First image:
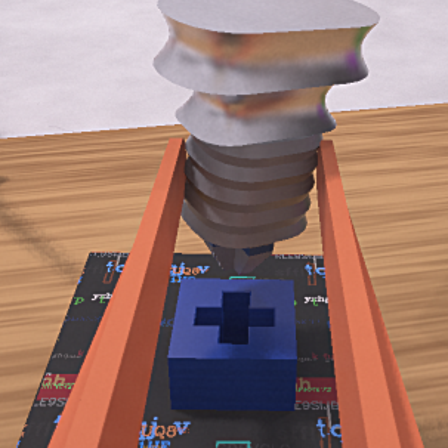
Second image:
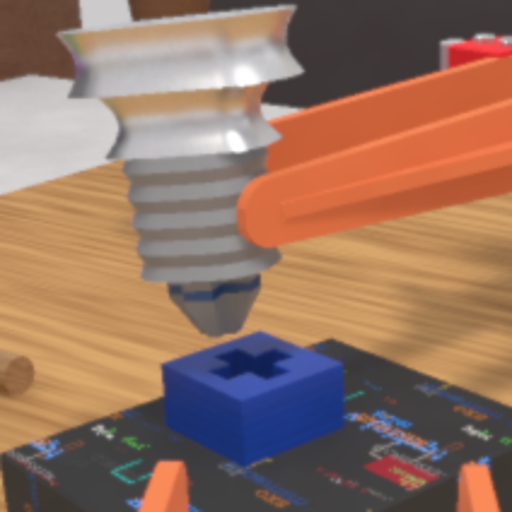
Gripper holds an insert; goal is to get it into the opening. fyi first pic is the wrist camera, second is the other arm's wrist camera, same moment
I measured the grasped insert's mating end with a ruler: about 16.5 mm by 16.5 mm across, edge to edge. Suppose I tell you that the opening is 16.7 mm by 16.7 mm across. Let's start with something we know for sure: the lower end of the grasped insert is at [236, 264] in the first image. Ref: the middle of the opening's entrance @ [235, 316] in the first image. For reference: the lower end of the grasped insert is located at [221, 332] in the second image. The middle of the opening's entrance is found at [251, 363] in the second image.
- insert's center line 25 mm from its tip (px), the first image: [251, 162]
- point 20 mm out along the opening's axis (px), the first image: [234, 237]
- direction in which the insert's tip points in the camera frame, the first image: [-0.13, 0.89, 0.44]
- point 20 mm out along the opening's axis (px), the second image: [246, 266]
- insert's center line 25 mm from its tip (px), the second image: [201, 201]
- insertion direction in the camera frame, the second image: [0.02, 0.89, 0.45]
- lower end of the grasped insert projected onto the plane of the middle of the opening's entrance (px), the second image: [224, 372]
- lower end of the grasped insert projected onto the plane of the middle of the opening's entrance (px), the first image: [236, 295]

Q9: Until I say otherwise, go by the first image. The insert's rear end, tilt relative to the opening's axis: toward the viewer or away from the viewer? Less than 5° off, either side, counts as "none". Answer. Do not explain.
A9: none

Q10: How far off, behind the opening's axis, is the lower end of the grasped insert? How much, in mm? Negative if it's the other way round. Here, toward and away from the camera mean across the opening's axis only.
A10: 6.8

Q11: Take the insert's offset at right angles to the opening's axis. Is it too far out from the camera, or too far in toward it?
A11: Too far out from the camera, 6.8 mm.

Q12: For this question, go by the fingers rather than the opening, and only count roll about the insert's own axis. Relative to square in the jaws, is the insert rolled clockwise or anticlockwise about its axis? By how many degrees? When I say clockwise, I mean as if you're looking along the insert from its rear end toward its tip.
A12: 32° anticlockwise

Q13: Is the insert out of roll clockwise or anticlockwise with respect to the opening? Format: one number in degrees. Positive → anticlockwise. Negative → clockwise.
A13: 32

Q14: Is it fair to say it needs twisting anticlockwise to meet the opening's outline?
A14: No

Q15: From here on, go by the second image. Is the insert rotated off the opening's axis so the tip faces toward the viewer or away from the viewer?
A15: toward

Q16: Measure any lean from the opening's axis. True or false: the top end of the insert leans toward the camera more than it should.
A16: False
